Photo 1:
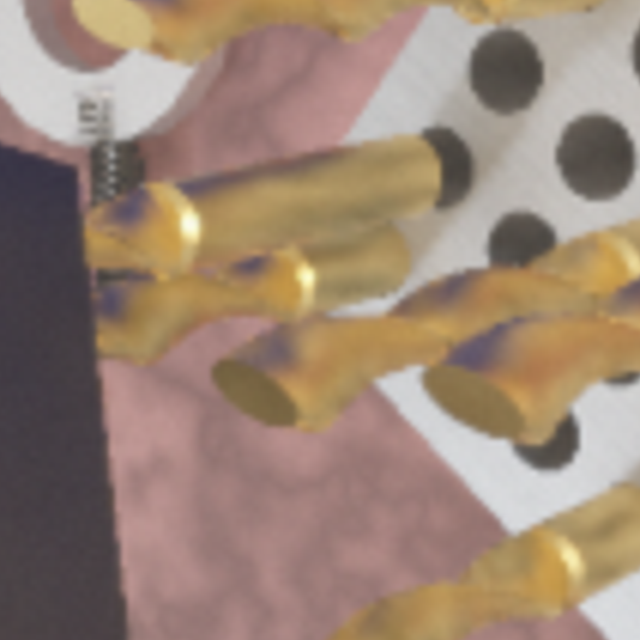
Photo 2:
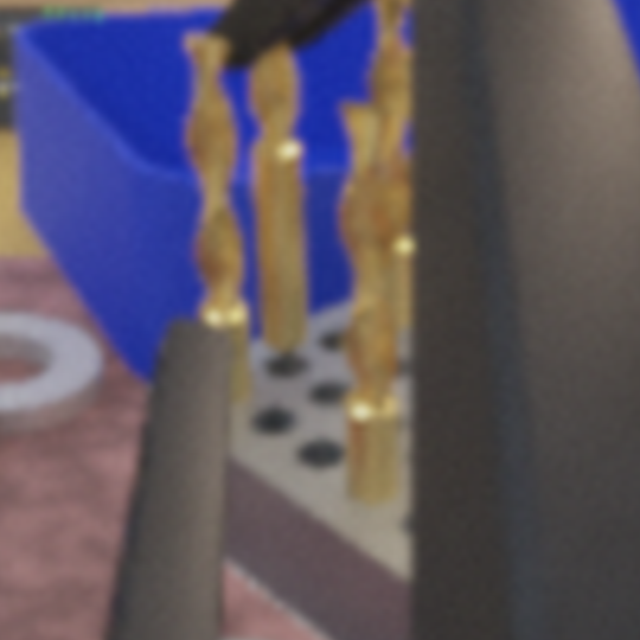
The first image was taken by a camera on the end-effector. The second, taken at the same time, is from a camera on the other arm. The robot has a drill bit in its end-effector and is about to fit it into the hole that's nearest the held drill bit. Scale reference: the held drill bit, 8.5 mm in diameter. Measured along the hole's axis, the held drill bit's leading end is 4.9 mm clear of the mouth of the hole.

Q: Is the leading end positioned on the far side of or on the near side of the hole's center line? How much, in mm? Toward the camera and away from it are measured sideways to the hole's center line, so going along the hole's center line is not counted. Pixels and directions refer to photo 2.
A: 0 mm
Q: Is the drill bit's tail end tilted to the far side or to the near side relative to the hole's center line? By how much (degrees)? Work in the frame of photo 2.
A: 0 deg
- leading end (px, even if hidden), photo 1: [411, 173]
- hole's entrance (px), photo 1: [438, 167]
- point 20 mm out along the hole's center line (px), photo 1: [322, 194]
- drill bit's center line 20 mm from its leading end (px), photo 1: [290, 201]
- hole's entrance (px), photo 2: [286, 365]
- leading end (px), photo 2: [285, 342]
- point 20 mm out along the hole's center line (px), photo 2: [281, 268]
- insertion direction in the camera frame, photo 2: [0.01, 0.92, 0.38]
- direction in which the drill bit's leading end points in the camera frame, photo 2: [0.01, 0.92, 0.38]
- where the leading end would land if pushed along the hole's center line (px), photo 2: [286, 365]
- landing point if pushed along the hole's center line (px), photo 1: [438, 167]
